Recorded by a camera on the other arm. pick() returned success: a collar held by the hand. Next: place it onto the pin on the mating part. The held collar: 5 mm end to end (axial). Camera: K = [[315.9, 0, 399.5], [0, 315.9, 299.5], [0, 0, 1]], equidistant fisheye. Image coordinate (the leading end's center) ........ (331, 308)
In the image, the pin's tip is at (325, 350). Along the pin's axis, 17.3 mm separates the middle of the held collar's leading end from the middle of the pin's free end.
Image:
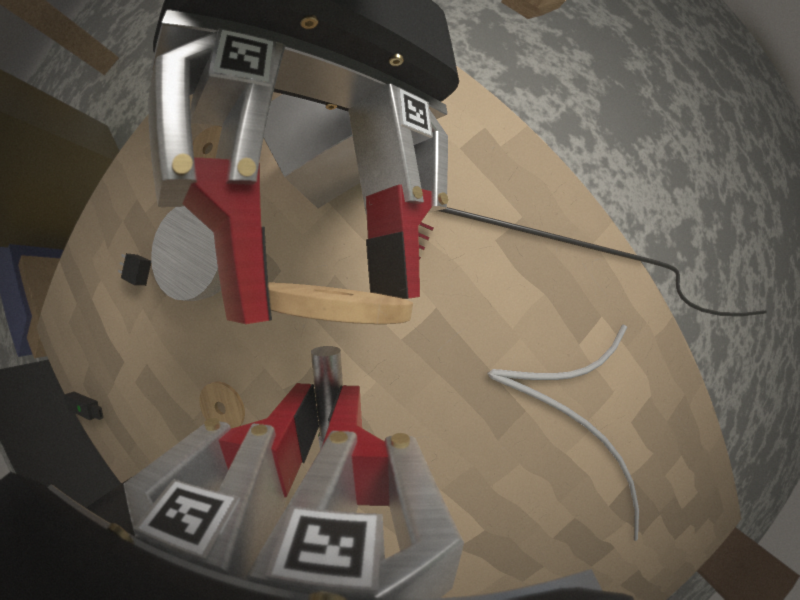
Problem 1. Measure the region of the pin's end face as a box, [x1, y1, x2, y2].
[310, 345, 340, 356]
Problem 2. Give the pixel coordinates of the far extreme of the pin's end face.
(325, 346)
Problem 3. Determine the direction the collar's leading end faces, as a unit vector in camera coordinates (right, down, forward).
[-0.13, 0.99, 0.07]
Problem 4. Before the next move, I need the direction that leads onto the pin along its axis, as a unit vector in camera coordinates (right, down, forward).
[0.00, 0.98, 0.19]
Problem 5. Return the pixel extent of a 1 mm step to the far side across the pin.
1.0
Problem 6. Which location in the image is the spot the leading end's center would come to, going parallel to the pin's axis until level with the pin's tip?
(335, 363)
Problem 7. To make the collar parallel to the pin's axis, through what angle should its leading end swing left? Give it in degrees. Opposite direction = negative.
-9
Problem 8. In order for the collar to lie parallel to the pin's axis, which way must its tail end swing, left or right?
left
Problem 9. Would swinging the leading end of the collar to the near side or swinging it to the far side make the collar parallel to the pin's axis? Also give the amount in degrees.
5° to the far side
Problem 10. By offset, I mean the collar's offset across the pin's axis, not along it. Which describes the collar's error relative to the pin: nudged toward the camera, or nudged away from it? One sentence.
It's nudged toward the camera.
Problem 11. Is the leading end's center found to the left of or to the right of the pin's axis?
right
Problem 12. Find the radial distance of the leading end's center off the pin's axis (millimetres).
12
